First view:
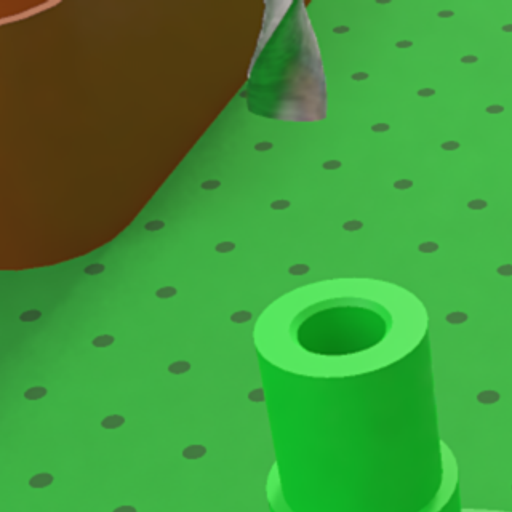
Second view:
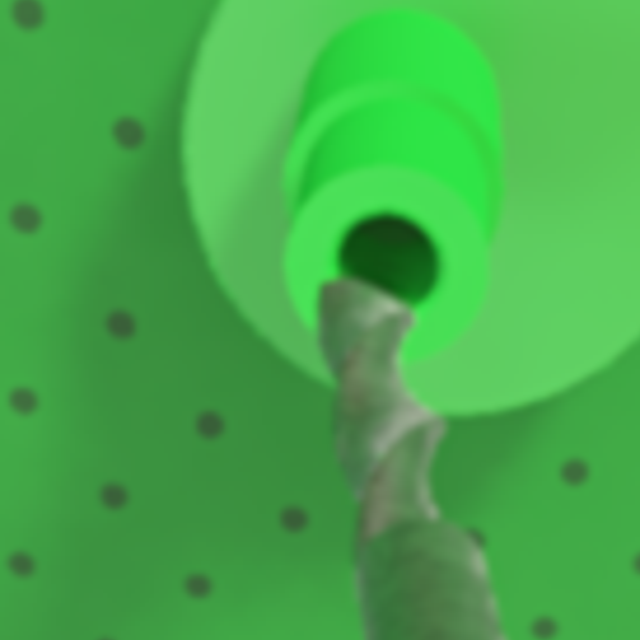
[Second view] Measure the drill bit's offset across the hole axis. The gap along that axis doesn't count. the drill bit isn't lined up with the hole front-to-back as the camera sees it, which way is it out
forward, toward the camera

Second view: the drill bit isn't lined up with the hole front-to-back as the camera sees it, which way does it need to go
back, away from the camera

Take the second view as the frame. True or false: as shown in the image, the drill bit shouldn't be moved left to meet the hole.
True

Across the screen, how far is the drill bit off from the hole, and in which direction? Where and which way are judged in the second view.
2.1 mm to the left

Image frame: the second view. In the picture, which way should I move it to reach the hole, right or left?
right

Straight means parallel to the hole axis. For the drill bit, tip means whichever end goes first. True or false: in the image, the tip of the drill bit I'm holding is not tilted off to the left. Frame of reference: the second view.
False

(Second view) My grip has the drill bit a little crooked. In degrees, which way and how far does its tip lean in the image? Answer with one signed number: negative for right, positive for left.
6.7°

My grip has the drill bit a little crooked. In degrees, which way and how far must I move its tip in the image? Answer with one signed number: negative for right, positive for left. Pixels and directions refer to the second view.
-6.7°
